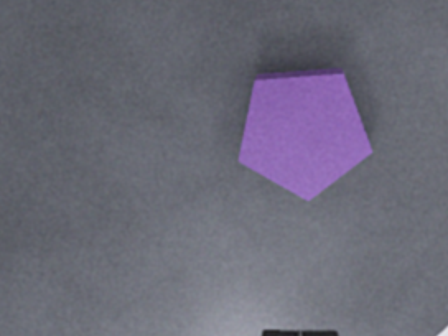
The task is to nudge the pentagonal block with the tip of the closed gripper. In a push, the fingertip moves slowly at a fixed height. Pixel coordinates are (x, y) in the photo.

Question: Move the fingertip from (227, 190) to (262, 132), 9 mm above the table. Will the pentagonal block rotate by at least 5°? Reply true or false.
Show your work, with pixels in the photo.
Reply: In the photo, it goes mostly up.
The center of mass is at (303, 131).
The push's line passes left of the center of mass.
Pushing up, left of the center of mass, turns it clockwise.
Answer: true
